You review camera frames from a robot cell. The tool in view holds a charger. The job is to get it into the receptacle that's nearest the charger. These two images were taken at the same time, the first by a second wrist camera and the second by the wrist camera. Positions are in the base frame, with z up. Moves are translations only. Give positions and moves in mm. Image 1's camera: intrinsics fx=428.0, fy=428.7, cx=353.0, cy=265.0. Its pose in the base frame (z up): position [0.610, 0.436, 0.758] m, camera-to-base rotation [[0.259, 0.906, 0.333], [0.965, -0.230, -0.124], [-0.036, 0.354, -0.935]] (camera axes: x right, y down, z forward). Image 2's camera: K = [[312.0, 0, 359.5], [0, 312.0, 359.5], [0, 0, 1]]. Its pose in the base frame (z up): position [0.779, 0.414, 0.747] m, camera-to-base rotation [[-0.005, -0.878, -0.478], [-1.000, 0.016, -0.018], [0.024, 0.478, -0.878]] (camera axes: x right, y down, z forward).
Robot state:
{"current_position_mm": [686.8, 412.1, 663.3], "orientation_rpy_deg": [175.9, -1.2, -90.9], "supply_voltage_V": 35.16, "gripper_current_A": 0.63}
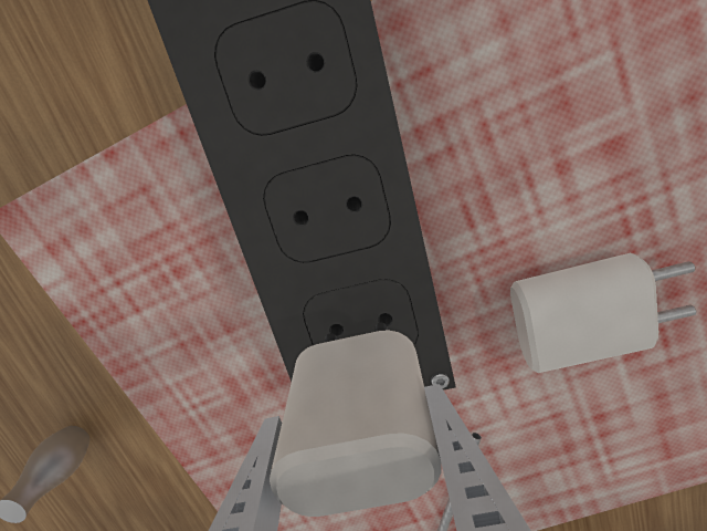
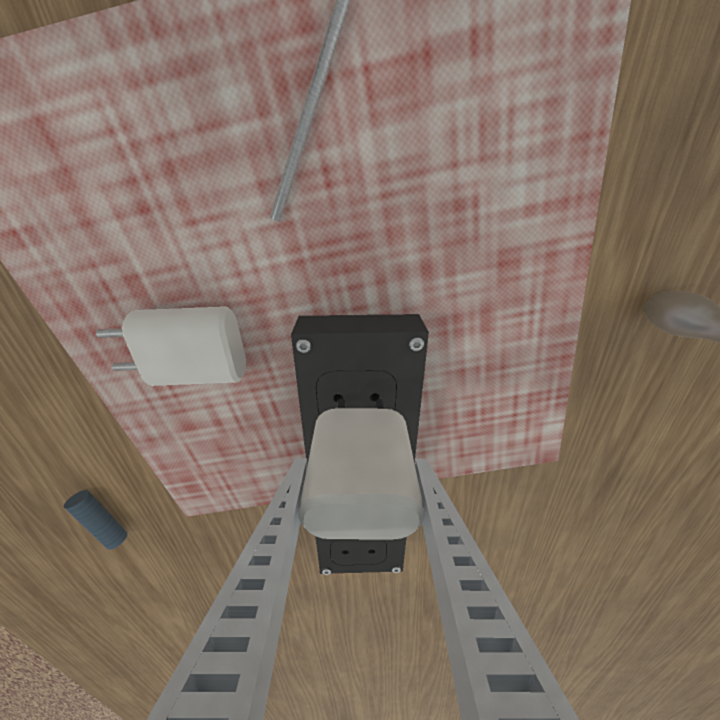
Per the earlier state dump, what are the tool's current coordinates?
[686.8, 412.1, 663.3]

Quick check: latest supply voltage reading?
35.16 V

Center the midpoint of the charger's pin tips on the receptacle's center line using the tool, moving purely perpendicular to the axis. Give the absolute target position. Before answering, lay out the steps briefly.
Now at [686.8, 412.1, 663.3]
Move by [-0.4, 2.0, 0.0]
x: 686.8 - 0.4 = 686.4
y: 412.1 + 2.0 = 414.1
z: 663.3 + 0.0 = 663.3
Answer: [686.4, 414.1, 663.3]
